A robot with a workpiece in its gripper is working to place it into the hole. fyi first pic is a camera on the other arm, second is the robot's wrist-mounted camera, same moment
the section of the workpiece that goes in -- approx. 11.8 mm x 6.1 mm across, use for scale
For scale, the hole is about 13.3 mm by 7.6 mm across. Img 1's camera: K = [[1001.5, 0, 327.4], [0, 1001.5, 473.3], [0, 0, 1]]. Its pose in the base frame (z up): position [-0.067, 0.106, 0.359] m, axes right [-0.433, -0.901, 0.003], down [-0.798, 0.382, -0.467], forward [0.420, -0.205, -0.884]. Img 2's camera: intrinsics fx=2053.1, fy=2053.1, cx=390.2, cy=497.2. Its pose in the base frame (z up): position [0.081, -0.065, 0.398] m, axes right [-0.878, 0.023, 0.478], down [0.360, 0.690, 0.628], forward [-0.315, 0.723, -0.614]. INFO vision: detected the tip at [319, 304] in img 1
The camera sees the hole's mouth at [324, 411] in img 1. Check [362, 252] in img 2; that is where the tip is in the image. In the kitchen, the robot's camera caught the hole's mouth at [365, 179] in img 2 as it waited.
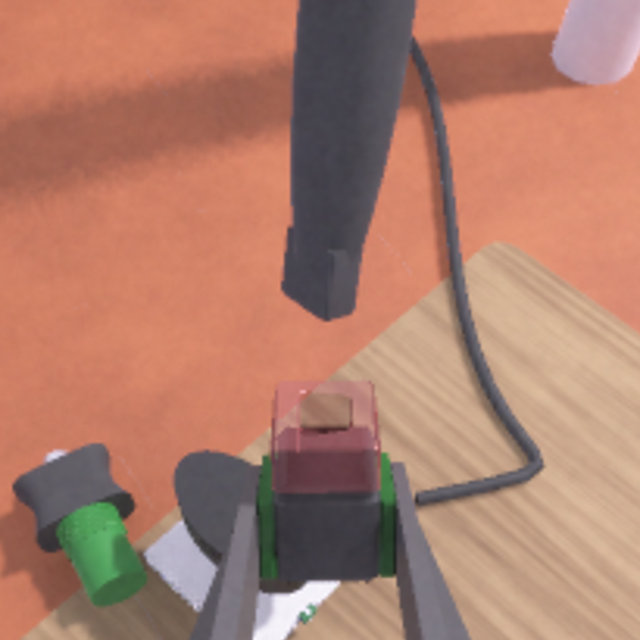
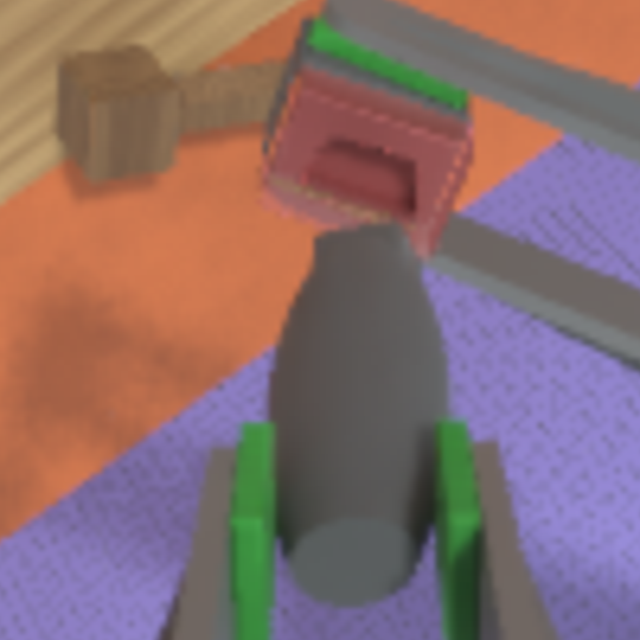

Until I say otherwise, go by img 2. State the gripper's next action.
Tilt the workpiece's rear end 8° away from the viewer, pivoting on its tip. Turn it 31° clockwise, as seen from its rear end. Then push it straight in.
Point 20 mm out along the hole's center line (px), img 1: [322, 278]
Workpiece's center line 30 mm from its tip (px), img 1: [348, 66]
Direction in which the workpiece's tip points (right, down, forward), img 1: [-0.12, 0.87, 0.48]
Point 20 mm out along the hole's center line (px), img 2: [362, 266]
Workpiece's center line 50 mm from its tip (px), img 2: [356, 459]
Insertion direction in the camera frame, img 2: [0.00, -0.57, 0.82]
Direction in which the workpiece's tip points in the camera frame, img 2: [0.00, -0.44, 0.90]
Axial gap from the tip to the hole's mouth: 16.2 mm
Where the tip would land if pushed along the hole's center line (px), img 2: [363, 183]
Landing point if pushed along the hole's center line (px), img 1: [321, 411]
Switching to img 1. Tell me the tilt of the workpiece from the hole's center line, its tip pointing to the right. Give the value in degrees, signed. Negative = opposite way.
-8
